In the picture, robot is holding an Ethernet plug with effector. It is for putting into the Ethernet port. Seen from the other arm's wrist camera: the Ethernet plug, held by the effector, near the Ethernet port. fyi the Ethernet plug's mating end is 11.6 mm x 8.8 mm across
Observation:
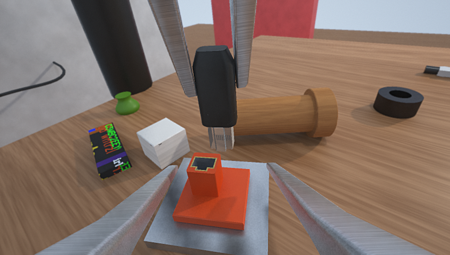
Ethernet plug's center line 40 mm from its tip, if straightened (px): (214, 71)
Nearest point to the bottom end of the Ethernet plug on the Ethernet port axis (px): (200, 146)
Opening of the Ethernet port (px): (203, 162)
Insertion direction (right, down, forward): [0.08, 0.82, 0.57]
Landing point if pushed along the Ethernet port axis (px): (224, 161)
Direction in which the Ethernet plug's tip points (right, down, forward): [0.08, 0.82, 0.57]
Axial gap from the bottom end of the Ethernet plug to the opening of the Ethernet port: 12 mm

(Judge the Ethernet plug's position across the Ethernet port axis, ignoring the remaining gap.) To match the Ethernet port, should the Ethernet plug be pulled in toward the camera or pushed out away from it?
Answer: Pushed out

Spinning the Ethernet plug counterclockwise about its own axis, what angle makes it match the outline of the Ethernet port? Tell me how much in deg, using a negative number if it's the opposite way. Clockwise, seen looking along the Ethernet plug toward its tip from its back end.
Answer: -1
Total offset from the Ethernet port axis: 12 mm
